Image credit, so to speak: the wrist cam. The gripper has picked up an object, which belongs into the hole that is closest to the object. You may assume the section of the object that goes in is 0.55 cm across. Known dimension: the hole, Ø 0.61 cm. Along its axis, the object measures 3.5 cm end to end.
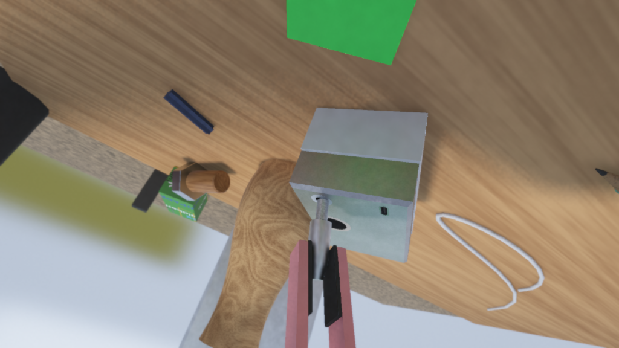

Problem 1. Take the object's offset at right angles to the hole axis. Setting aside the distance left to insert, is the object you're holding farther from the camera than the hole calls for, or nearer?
Nearer
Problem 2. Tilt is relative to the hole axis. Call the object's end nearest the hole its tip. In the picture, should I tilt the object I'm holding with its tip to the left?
No
